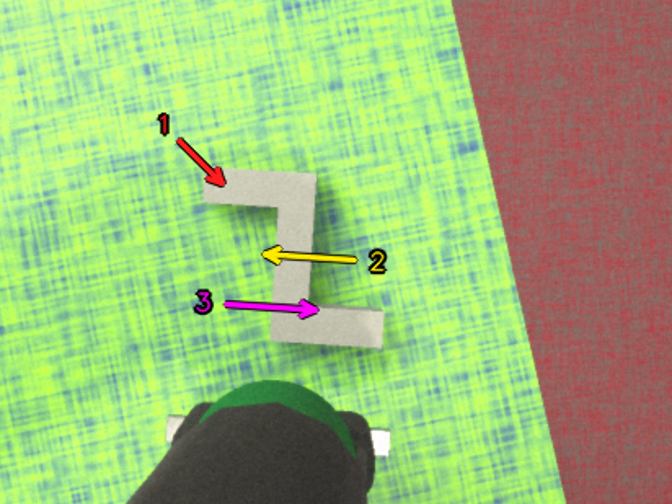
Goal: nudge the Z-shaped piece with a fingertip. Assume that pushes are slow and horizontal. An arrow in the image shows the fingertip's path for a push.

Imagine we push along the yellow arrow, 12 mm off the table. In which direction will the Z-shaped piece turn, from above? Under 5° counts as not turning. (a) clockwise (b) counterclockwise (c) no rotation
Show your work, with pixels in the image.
The push goes from (354, 260) to (265, 254).
In the image, it goes mostly left.
The center of mass is at (293, 256).
The push's line passes through the center of mass.
Pushing left, through the center of mass, slides it with almost no turn.
Answer: c
